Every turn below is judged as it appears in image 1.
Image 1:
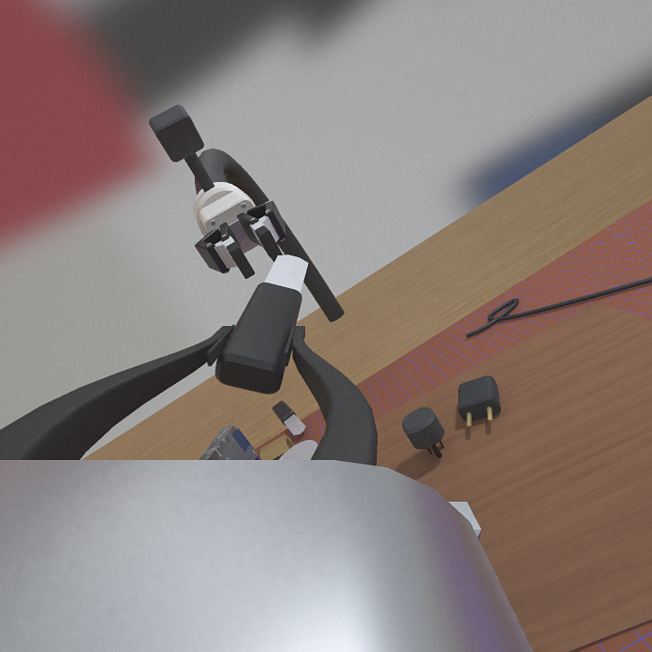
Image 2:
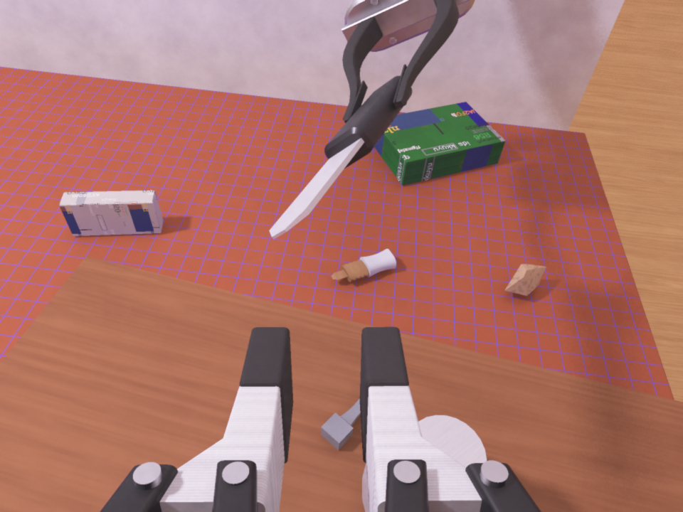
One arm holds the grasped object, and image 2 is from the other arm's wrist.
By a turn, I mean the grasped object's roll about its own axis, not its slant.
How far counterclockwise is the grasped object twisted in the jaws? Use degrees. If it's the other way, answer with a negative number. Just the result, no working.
-14
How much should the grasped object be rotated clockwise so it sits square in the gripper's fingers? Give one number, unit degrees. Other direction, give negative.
-14
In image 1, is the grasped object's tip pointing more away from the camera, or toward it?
Away
